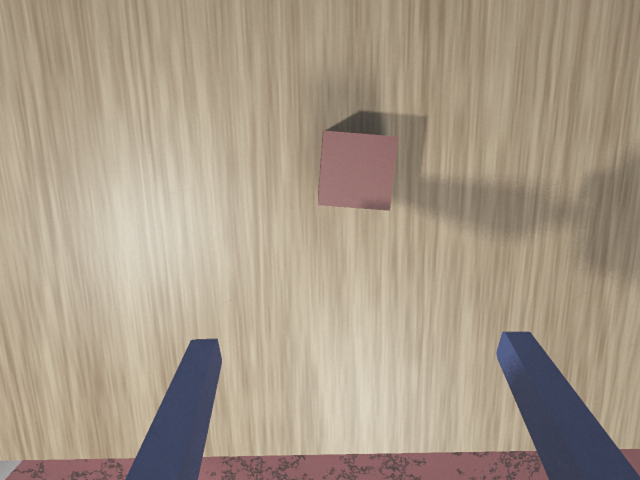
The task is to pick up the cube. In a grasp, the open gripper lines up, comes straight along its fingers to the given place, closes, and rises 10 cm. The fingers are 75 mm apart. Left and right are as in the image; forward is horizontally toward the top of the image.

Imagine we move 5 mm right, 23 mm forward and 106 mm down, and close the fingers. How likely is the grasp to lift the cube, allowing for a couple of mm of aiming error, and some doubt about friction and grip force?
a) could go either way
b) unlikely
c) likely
a

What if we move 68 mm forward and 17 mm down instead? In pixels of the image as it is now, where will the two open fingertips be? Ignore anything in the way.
(220, 87) and (497, 81)

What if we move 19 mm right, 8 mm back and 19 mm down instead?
(295, 344) and (533, 338)
